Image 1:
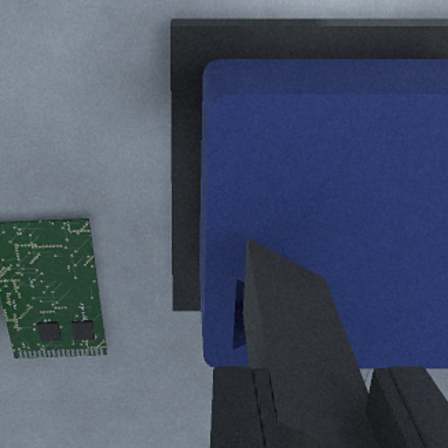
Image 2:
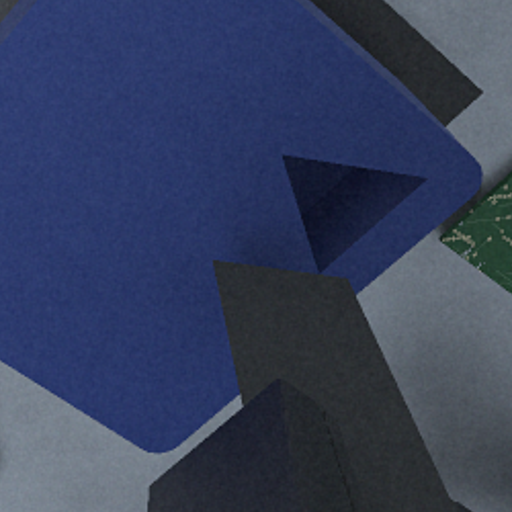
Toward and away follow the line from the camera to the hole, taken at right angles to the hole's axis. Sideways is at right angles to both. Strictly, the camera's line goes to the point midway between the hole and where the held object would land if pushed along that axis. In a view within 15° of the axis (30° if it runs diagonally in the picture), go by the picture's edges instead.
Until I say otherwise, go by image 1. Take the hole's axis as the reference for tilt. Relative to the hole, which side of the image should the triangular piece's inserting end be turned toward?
Left

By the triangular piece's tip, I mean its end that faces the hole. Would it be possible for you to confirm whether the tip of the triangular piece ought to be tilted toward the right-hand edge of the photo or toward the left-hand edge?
It ought to be tilted toward the left-hand edge.

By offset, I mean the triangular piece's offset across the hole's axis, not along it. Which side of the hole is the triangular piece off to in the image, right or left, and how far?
Right, 5.2 mm

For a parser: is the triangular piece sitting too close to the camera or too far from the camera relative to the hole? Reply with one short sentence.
It is too close to the camera.

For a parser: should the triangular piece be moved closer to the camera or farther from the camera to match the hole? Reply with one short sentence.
It should be moved farther from the camera.

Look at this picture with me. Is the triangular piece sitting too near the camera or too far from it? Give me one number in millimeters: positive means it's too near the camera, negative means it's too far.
+18.7 mm
